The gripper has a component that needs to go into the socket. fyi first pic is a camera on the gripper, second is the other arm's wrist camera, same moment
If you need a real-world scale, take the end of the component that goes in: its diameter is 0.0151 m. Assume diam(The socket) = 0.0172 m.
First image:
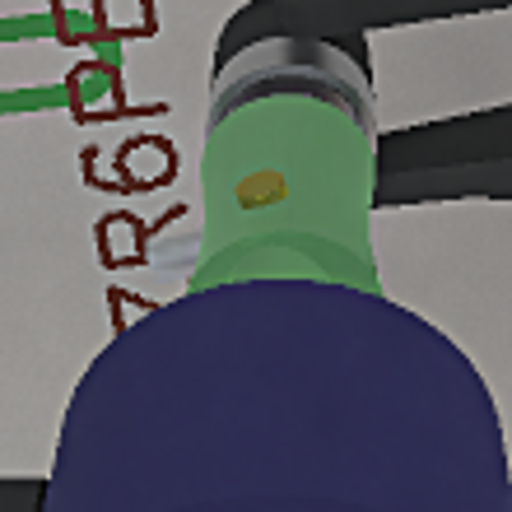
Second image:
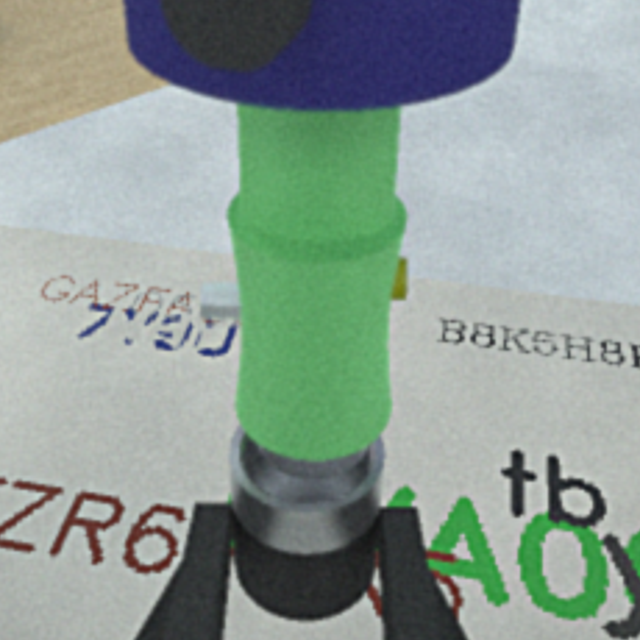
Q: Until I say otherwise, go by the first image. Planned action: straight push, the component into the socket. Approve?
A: Yes. It's lined up and straight, so guide it straight in.
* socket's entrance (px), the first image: (290, 141)
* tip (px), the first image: (288, 144)
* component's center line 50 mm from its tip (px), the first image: (283, 409)
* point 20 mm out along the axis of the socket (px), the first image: (289, 229)
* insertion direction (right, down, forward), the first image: [-0.01, -0.43, 0.90]
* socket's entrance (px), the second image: (307, 450)
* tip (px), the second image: (312, 439)
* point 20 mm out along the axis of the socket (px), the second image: (308, 334)
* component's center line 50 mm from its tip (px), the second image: (319, 97)
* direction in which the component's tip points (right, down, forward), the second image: [-0.01, 0.85, 0.53]
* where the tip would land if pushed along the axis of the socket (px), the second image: (312, 449)
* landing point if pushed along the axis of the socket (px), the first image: (288, 136)
